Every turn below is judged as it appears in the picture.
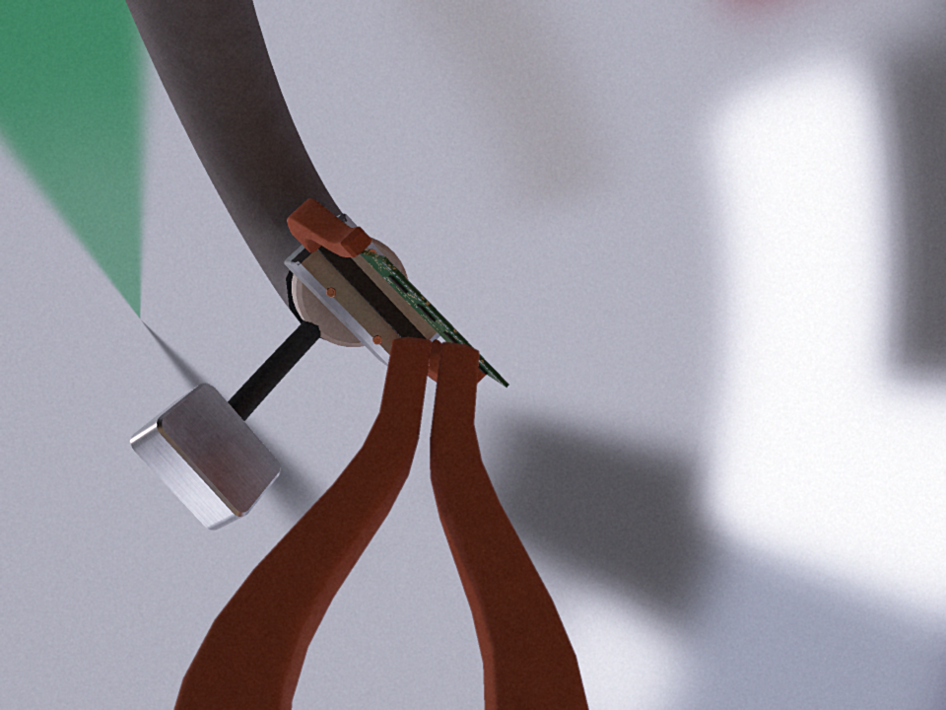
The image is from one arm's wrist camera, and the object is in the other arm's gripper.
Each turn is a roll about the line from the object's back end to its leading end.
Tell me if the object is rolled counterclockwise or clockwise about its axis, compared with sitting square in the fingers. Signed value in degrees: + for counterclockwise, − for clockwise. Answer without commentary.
2.3
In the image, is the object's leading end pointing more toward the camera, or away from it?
Toward
